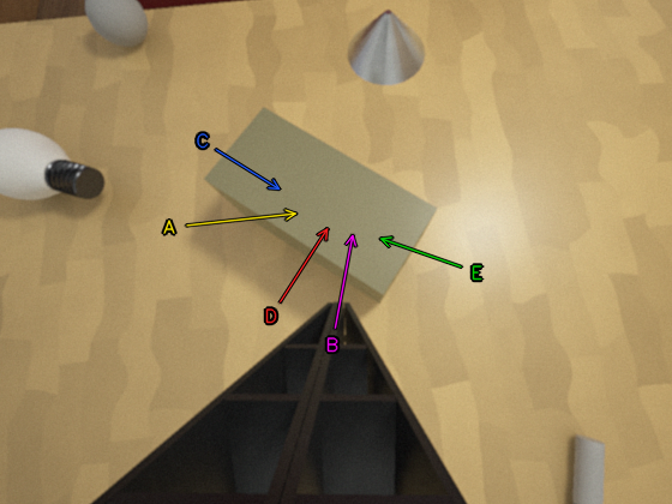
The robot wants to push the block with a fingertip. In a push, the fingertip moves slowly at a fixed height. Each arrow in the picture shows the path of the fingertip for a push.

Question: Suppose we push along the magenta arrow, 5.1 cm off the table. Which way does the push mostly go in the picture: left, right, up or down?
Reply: up

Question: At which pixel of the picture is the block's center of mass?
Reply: (325, 212)

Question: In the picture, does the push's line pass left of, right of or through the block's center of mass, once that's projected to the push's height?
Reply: Right of it

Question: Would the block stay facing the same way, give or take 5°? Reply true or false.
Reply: false
